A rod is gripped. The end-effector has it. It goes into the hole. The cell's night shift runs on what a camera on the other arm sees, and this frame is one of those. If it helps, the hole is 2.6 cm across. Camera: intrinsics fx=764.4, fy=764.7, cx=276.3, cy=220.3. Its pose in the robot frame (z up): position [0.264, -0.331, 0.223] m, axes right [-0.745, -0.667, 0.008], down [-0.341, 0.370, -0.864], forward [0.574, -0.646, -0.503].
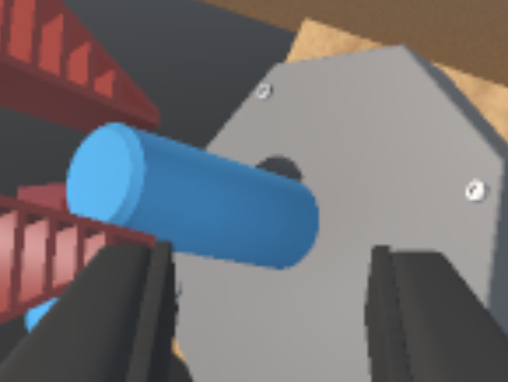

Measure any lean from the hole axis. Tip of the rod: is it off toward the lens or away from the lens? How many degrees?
Away from the lens, 4°
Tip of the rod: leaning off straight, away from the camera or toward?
Away
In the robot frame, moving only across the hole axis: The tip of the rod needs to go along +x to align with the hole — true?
Yes
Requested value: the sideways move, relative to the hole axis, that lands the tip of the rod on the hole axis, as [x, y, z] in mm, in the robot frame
[11.8, -4.0, 3.1]
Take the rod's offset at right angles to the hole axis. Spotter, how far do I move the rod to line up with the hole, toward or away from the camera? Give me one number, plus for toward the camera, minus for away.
-11 mm
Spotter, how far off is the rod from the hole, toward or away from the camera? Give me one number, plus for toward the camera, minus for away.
+11 mm
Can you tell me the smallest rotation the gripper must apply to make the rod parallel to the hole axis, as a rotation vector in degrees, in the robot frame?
[1, 2, -4]
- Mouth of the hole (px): (270, 198)
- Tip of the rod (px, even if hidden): (286, 225)
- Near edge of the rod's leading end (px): (315, 234)
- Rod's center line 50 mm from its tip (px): (155, 192)
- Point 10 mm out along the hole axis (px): (246, 191)
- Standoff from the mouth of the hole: 2 mm
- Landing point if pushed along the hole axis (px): (291, 226)
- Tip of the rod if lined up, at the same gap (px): (265, 197)
